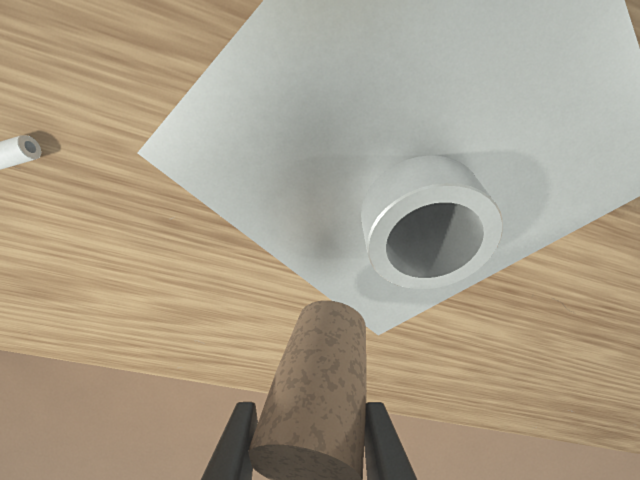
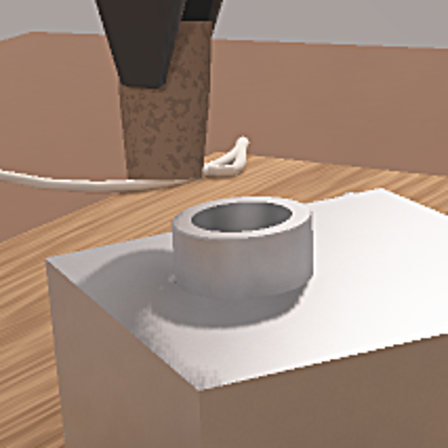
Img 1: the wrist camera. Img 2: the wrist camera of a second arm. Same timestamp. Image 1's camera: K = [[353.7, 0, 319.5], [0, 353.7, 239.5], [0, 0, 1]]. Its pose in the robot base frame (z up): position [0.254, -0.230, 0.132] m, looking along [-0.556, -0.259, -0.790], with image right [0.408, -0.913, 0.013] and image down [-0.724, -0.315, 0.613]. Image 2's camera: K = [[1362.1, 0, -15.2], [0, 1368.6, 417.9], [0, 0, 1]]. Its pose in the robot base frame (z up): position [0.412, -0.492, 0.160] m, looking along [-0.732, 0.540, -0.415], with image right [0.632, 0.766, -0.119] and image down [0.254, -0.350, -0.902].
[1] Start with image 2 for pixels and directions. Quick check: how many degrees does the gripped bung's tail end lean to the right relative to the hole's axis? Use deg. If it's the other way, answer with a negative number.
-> 3.0
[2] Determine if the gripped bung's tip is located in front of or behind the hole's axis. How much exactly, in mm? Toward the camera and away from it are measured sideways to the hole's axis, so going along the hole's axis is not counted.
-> Behind, 29.6 mm
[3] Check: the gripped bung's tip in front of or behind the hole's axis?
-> Behind
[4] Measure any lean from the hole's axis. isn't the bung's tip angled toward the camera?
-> yes
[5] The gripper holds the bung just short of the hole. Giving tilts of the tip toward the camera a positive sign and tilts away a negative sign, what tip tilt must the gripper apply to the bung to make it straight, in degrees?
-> -10.8°
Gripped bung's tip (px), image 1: (332, 323)
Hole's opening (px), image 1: (434, 243)
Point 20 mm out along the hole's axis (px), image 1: (463, 312)
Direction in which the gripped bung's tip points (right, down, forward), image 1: [0.18, -0.61, 0.77]
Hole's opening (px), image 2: (241, 216)
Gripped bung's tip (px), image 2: (165, 177)
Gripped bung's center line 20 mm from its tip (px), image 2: (164, 90)
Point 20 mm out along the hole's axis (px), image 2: (237, 124)
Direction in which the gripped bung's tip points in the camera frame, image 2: [0.04, 0.97, 0.25]
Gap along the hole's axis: 1.9 mm
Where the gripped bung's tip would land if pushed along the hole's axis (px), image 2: (165, 185)
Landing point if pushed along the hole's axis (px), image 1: (331, 317)
